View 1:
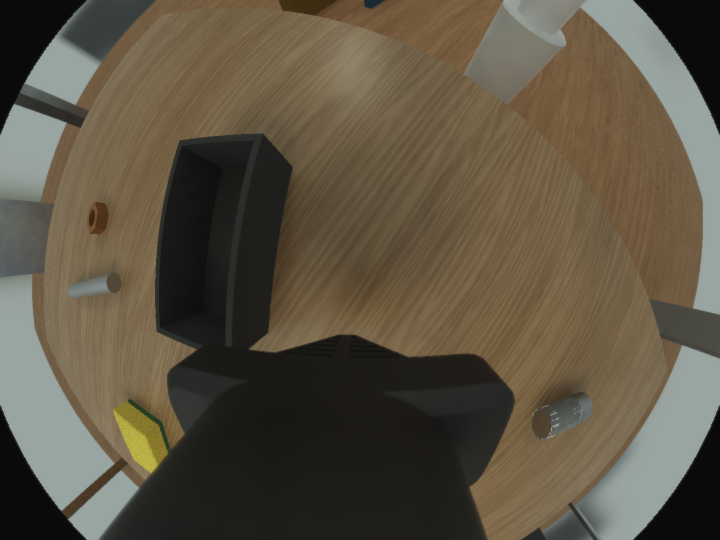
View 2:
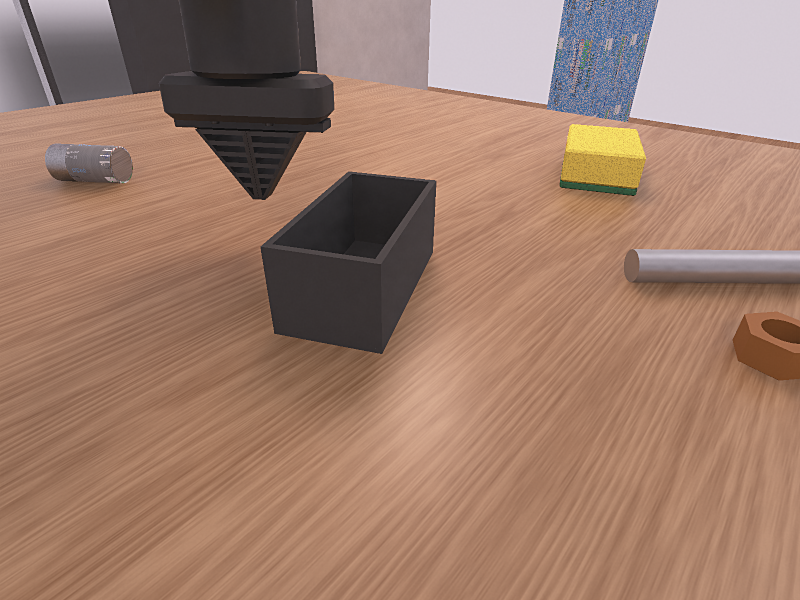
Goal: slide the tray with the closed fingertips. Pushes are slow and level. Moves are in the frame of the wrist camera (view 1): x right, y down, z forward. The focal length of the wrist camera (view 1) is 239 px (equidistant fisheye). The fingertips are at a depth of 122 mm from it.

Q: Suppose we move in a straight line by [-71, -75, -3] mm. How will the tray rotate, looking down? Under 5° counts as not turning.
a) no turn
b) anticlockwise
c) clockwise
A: b

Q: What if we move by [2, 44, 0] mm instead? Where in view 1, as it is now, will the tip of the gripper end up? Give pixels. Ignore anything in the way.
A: [352, 413]
